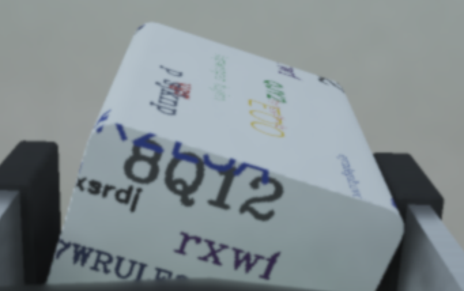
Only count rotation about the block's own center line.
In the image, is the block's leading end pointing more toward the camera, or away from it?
Away

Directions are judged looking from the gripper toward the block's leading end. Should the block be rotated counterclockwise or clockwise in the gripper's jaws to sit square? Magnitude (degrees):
17° counterclockwise

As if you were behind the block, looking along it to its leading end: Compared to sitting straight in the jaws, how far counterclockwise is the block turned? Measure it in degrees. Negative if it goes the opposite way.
-17
